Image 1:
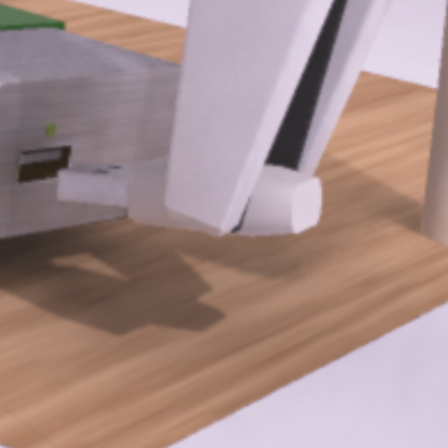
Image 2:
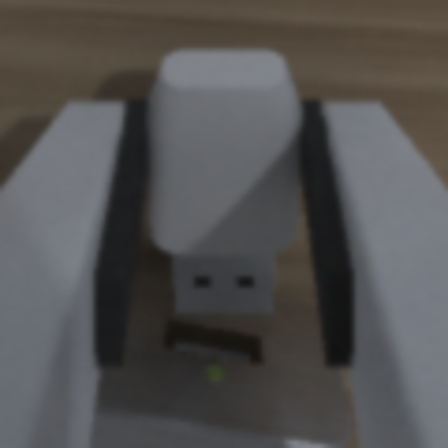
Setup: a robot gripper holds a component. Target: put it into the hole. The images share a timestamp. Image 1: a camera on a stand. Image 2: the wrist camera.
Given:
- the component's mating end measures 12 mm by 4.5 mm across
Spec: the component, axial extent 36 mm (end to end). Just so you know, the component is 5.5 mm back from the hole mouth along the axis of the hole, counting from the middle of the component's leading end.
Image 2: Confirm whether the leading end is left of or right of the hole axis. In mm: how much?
Left, 0.2 mm
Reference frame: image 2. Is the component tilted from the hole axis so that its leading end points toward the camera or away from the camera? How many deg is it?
Away, 12 degrees
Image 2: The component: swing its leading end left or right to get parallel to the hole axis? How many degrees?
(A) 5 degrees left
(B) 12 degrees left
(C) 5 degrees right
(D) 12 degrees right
B
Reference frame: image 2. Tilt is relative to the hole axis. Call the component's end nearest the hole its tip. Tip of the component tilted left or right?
Right
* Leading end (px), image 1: (72,180)
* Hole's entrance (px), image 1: (44,163)
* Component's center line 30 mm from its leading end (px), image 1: (266,200)
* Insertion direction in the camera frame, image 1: [-0.72, -0.15, 0.68]
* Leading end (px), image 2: (224,300)
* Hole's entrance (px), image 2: (213,342)
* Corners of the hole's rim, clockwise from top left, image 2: (165,319), (260,336), (262,365), (164,348)
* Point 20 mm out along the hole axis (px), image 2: (253,209)
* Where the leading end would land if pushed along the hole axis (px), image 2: (213,335)
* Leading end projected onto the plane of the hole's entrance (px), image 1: (43,170)
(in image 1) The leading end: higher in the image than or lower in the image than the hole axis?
Lower
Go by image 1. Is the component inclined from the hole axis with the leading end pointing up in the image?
No
